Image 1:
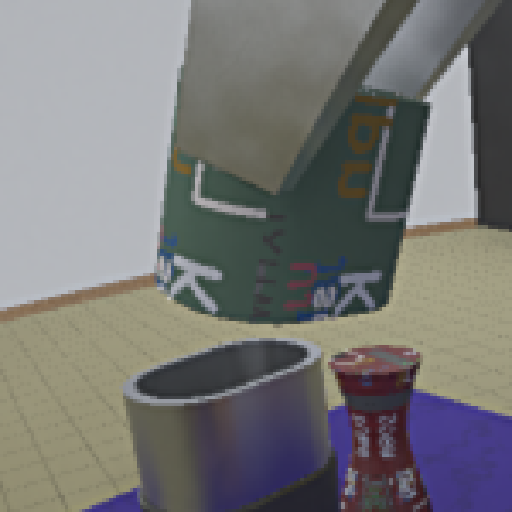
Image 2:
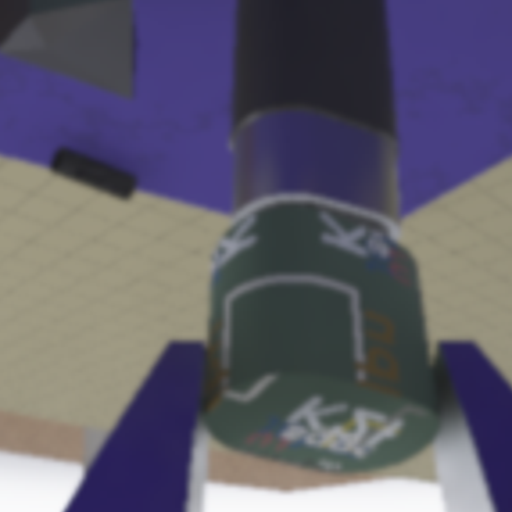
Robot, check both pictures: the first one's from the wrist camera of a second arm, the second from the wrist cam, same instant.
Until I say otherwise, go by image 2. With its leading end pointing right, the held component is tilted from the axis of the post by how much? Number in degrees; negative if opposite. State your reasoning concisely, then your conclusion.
Leading end at [316, 269]
30 mm back along its center line: [323, 414]
If it were straight, that would be at [319, 431]
The difference has a component of 4.5 px right
At about 6.0 px/mm, that's 4.5 / 6.0 = 0.8 mm
Its rear end leans asin(0.8 / 30) = 2° that way, so its leading end points left
Final answer: -2
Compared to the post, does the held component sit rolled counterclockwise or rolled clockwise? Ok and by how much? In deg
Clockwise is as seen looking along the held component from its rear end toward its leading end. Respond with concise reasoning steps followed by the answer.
Across its leading end, its midline runs from [222, 235] to [400, 301]
Matched to the post, that would run from [221, 235] to [401, 301]
So it's rolled about 0°
Final answer: 0°
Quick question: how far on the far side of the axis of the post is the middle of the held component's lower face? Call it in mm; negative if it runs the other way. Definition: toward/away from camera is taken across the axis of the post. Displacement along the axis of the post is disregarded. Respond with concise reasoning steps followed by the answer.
Image 2: leading end at [316, 269], post at [317, 231]
Image 1: leading end at [275, 287], post at [222, 367]
Let g be the gap along the axis, d the offset away from image 2's camera, and s the offset to the right in image 2
s ≈ -0.2 mm
In image 2 it looks 7.1 mm out along the axis: 0.9 g + 0.44 d = 7.1
In image 1 it looks 9.9 mm across the axis (right is positive): -0.92 d - 0.4 s = 9.9
Solving: g = 13.1 mm, d = -10.7 mm
Final answer: -10.7
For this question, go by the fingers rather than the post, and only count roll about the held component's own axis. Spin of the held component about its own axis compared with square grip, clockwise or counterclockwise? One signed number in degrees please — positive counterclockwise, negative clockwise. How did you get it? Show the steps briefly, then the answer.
Across its leading end, its midline runs from [222, 235] to [400, 301]
Square in the fingers, that would run from [210, 270] to [421, 270]
So it's rolled about 30° clockwise
Final answer: -30
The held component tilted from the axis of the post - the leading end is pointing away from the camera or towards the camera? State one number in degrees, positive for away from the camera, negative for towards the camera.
16
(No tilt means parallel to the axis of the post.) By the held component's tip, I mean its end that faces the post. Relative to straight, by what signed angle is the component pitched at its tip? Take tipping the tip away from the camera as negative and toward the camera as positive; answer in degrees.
-16°
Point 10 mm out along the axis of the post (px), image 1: [215, 309]
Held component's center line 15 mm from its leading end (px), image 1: [290, 195]
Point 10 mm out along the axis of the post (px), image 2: [318, 276]
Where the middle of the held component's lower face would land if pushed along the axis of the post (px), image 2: [315, 206]
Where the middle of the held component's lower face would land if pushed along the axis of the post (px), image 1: [284, 365]
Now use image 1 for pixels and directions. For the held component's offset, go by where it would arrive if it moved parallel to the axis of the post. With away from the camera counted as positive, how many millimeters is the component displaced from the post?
-3.6 mm
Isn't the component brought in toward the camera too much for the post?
Yes
